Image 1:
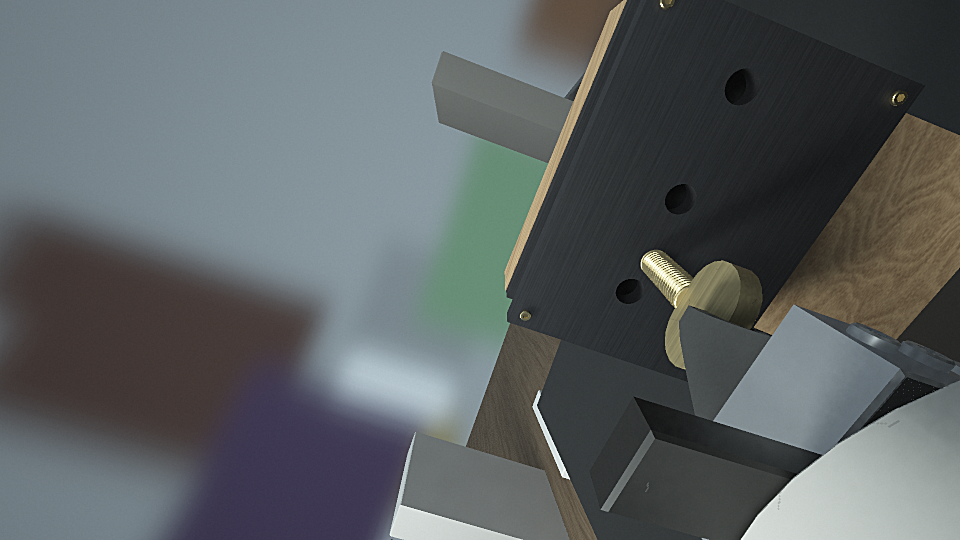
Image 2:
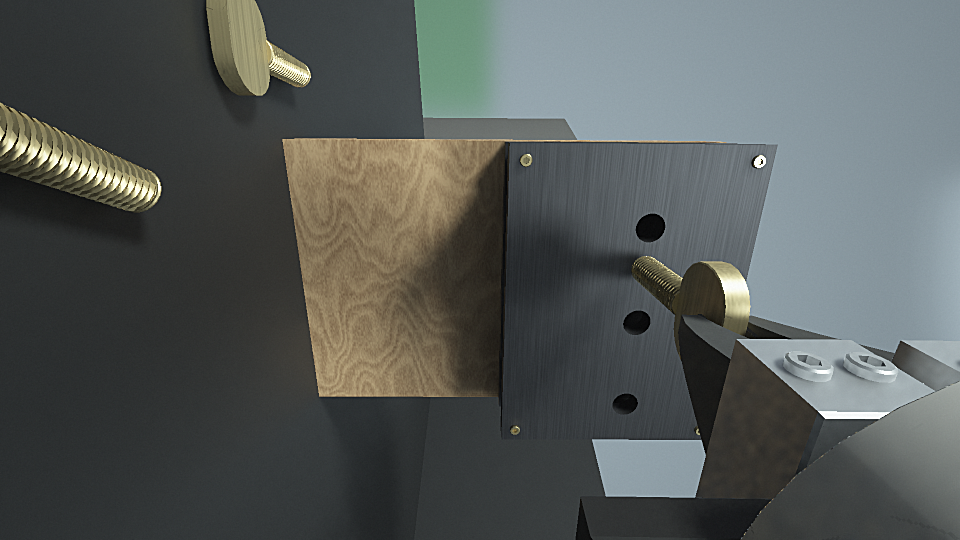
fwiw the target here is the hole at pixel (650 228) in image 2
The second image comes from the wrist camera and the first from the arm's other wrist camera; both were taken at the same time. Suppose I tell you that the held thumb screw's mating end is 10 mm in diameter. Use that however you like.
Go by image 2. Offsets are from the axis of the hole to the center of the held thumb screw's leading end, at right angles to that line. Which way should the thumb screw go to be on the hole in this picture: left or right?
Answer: right
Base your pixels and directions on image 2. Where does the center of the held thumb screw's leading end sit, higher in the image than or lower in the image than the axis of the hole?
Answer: lower
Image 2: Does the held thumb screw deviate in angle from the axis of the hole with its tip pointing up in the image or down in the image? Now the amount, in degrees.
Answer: 0°
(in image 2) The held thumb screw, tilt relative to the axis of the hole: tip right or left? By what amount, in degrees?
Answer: left, 1°
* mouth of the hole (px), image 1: (629, 291)
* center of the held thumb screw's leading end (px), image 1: (654, 262)
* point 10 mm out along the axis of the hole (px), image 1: (638, 303)
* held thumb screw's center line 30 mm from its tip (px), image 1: (690, 299)
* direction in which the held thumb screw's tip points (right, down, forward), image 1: [0.05, -0.37, 0.93]
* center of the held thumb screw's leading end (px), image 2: (644, 268)
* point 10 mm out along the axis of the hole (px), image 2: (662, 234)
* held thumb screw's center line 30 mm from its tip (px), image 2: (685, 301)
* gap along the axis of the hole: 2.7 mm
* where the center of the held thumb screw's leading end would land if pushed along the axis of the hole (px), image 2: (641, 266)
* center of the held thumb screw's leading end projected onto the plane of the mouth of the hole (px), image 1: (651, 259)
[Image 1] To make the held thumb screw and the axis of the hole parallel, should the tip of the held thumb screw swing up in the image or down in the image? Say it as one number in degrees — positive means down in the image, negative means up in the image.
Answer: 0
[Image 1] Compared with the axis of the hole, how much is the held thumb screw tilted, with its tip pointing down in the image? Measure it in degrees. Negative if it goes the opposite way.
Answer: 0
